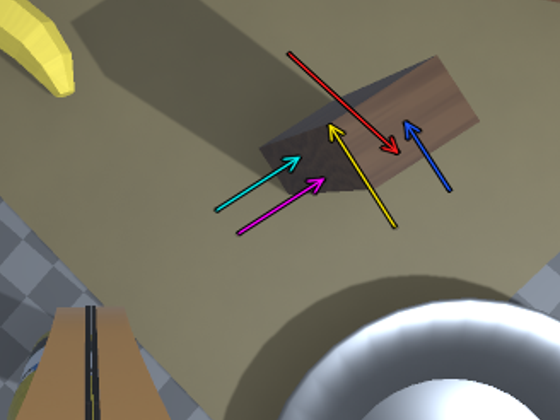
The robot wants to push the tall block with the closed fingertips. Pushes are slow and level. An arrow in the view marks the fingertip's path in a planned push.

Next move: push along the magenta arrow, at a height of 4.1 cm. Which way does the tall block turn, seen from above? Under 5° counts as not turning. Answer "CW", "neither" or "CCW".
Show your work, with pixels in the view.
The push goes from (238, 233) to (322, 179).
In the view, it goes mostly right.
The center of mass is at (349, 137). Projected to the push's height, it's at (342, 139).
The push's line passes below the center of mass.
Pushing right, below the center of mass, turns it counterclockwise.
Answer: CCW
